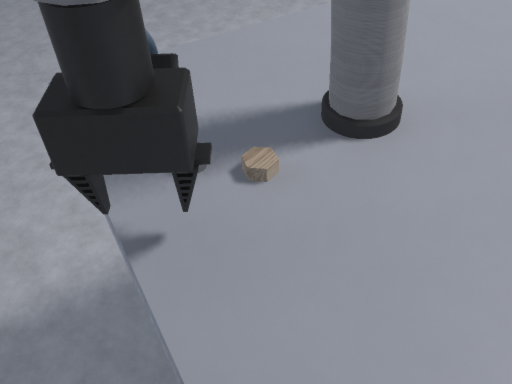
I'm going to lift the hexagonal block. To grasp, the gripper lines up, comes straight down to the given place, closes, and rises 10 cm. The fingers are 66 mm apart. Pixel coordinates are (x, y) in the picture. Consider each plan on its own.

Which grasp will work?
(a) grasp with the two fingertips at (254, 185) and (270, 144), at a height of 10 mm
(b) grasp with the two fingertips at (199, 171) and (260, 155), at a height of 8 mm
(a)
